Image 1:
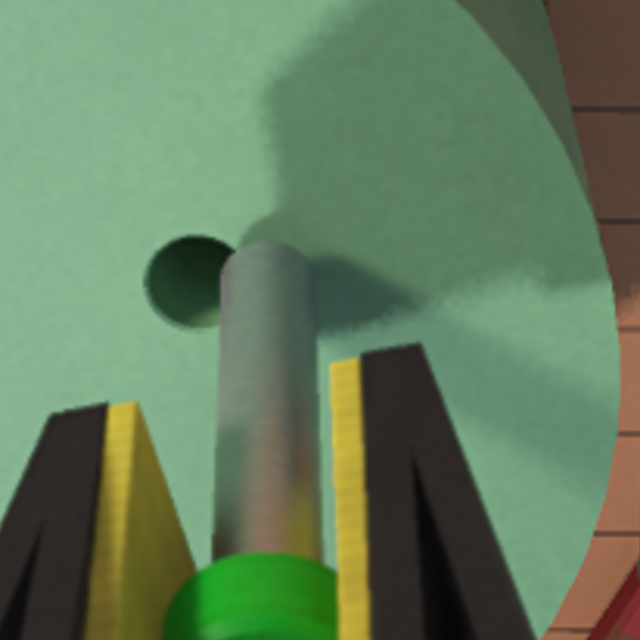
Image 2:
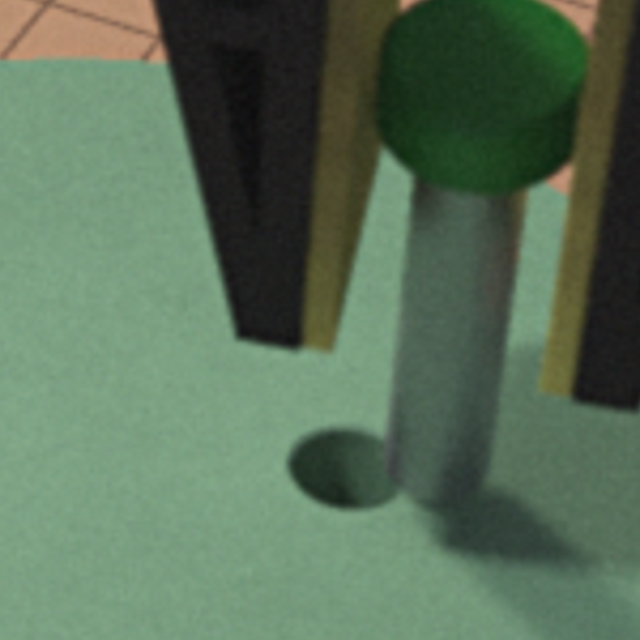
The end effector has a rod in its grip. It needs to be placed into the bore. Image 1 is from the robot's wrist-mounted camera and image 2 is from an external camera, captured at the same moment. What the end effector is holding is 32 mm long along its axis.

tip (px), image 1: (268, 280)
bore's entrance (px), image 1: (198, 284)
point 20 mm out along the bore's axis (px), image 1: (166, 467)
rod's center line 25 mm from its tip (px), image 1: (267, 591)
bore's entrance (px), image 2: (349, 466)
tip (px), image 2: (436, 459)
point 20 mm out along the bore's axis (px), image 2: (380, 181)
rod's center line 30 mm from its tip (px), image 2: (483, 81)
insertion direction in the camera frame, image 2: [0.01, 0.78, 0.63]
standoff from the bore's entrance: 2 mm
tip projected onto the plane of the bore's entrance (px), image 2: (434, 480)
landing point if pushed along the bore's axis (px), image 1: (269, 268)
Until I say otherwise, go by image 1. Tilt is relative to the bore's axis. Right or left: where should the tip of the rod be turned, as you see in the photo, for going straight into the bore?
right
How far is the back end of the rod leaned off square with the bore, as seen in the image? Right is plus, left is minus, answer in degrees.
4°
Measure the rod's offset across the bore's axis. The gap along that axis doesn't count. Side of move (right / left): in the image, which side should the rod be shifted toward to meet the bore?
Left
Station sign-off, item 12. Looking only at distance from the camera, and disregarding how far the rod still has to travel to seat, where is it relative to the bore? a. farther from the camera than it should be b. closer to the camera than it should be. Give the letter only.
b
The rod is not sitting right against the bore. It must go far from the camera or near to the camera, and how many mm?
Far from the camera, by 2 mm.
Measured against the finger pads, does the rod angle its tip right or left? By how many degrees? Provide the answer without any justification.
0°
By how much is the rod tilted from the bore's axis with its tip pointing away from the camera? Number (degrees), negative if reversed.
-9
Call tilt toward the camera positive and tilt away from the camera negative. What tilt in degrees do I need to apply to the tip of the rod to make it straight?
-9°
